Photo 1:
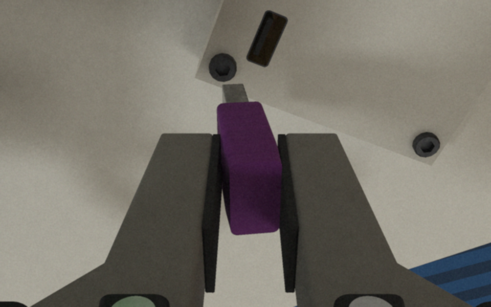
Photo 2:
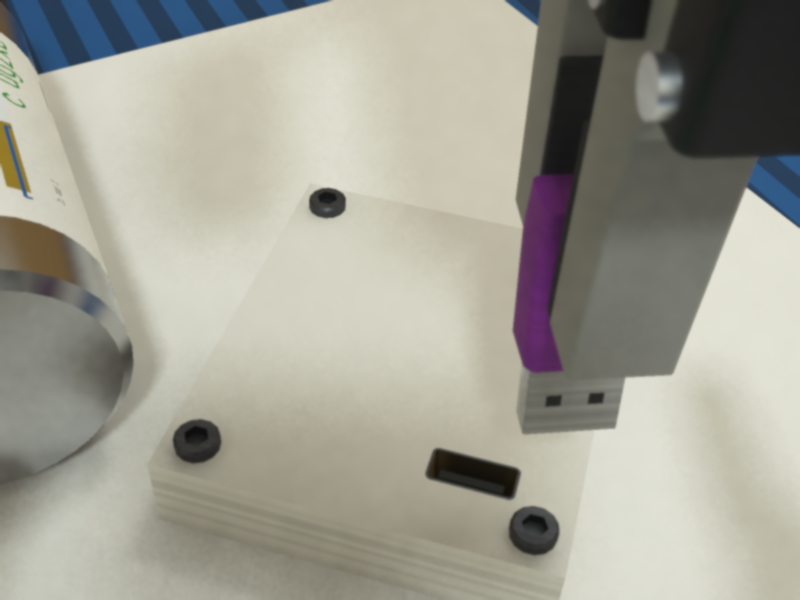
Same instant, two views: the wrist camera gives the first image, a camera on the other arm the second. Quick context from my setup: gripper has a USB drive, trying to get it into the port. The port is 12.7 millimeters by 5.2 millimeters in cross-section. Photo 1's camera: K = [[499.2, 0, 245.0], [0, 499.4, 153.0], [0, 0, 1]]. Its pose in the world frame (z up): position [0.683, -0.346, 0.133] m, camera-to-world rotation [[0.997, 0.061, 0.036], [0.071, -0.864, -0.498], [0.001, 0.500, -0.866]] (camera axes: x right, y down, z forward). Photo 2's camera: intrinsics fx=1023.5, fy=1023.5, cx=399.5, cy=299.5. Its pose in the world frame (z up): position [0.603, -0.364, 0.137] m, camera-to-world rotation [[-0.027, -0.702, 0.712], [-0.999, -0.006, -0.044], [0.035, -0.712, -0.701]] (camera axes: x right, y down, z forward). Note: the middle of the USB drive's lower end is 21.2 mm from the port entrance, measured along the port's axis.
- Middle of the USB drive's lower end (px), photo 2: [565, 420]
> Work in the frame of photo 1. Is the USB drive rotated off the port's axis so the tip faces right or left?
Left
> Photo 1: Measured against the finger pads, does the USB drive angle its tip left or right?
Left
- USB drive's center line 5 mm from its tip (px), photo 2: [569, 391]
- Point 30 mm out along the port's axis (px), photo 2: [493, 331]
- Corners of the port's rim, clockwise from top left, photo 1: [267, 10], [287, 19], [266, 66], [246, 59]
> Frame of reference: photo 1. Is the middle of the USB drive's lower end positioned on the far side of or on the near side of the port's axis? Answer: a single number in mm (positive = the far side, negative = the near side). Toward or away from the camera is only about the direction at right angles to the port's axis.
+8.6
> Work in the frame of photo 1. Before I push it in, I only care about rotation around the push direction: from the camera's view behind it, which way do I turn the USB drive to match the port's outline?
Clockwise
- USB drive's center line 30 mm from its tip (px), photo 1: [252, 186]
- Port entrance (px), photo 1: [266, 39]
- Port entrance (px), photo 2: [473, 473]
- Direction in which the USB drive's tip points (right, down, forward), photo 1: [-0.13, -0.49, 0.87]
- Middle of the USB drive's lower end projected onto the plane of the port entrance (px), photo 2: [543, 514]
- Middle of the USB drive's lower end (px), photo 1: [232, 110]
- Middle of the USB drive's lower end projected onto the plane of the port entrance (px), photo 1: [234, 74]
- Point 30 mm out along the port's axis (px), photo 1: [272, 87]
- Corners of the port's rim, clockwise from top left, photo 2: [435, 449], [519, 470], [512, 498], [426, 476]
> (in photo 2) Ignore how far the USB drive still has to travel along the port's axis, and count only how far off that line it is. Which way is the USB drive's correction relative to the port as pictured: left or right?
Left
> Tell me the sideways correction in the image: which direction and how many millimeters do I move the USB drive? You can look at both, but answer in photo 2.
Left, 10.9 mm
